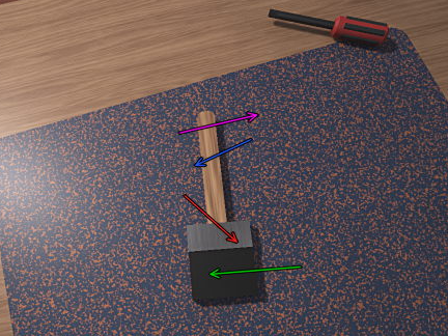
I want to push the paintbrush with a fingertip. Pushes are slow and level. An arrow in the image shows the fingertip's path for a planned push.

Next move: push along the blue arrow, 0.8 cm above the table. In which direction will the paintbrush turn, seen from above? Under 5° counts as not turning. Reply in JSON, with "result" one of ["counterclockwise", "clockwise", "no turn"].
{"result": "counterclockwise"}
